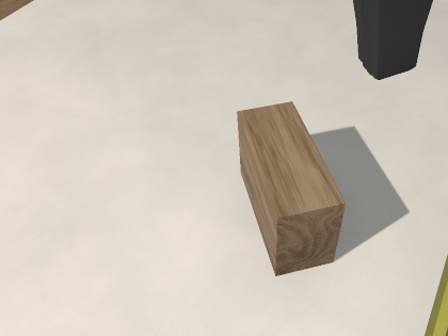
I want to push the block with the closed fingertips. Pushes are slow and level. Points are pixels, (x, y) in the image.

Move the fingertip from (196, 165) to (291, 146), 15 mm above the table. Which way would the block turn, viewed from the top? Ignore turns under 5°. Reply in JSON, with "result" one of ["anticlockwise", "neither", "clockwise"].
{"result": "clockwise"}
